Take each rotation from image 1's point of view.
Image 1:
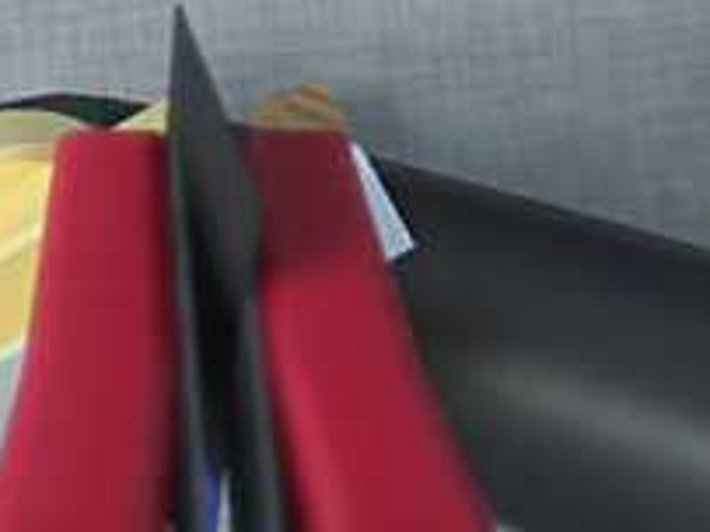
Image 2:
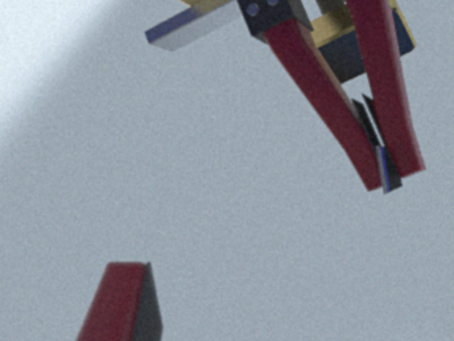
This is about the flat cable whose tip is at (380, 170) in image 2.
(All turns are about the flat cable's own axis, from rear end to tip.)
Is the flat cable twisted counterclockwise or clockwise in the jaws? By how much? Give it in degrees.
15° counterclockwise
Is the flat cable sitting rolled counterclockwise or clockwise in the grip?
counterclockwise
